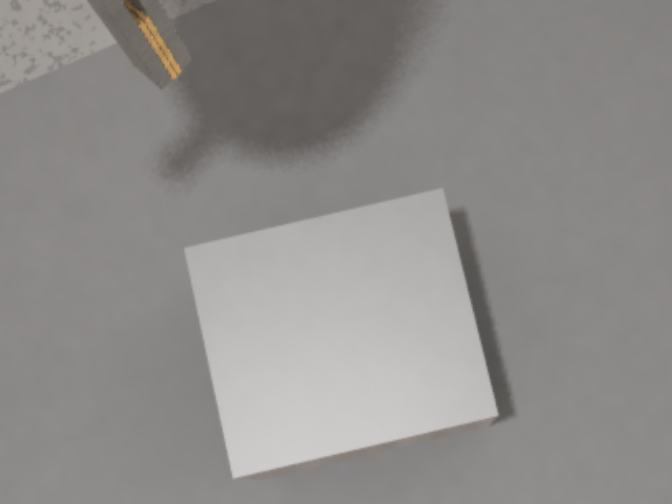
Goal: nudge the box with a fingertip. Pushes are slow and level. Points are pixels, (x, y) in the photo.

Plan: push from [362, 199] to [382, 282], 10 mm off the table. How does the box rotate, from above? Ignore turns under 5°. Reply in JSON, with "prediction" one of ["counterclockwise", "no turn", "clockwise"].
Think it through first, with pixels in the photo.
In the photo, it goes mostly down.
The center of mass is at [348, 344]. Projected to the push's height, it's at [353, 352].
The push's line passes right of the center of mass.
Pushing down, right of the center of mass, turns it clockwise.
Answer: {"prediction": "clockwise"}
